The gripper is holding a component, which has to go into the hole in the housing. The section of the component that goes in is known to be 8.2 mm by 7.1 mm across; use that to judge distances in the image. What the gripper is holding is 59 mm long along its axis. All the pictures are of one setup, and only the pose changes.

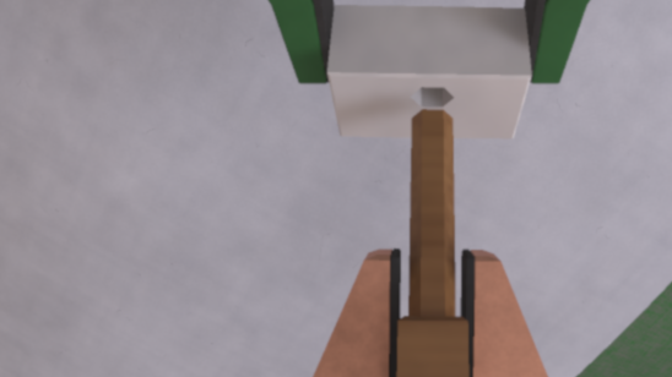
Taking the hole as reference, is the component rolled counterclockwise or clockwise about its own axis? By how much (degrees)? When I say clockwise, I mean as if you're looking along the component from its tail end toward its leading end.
0°
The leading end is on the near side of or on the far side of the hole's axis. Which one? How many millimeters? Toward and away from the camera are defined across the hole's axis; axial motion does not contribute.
0 mm
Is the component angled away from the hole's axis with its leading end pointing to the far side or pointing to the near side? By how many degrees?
0°
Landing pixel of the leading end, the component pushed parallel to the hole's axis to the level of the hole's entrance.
(432, 97)
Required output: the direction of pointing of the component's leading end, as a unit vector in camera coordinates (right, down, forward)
[0.00, -0.83, 0.56]

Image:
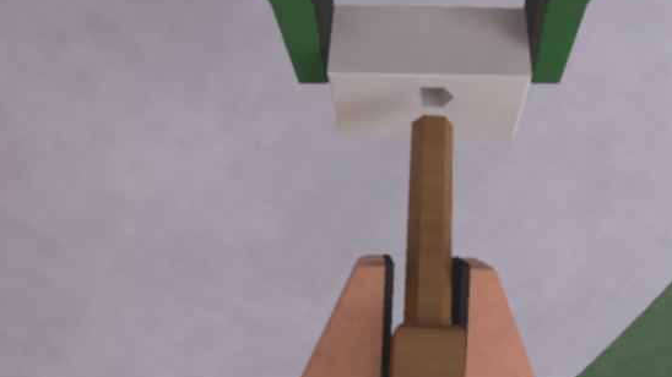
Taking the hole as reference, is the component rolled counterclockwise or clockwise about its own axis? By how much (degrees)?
6° clockwise
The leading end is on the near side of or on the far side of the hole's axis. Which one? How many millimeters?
0 mm
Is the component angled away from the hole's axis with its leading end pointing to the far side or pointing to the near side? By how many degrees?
0°
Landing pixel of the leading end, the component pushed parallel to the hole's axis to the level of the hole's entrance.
(432, 96)
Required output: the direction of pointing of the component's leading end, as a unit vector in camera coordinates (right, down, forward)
[0.03, -0.83, 0.56]

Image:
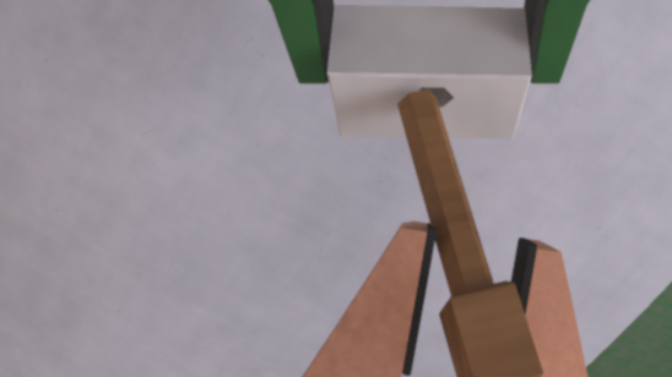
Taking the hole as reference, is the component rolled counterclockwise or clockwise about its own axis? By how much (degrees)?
8° clockwise
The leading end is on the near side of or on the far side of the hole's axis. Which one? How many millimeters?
1 mm to the near side
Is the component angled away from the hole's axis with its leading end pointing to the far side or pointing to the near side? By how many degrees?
1° to the near side
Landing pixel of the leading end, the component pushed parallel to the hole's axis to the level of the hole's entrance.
(416, 95)
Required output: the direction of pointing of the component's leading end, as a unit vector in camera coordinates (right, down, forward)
[-0.25, -0.81, 0.53]
